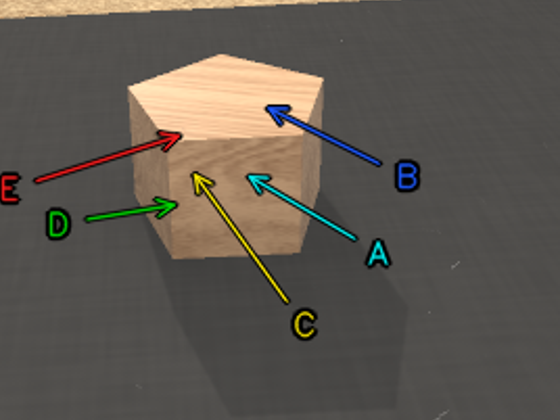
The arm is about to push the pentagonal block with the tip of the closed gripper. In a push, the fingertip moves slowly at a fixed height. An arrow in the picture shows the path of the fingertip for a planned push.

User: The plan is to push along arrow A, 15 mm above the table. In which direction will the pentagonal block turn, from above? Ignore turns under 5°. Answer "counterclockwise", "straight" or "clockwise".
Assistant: straight
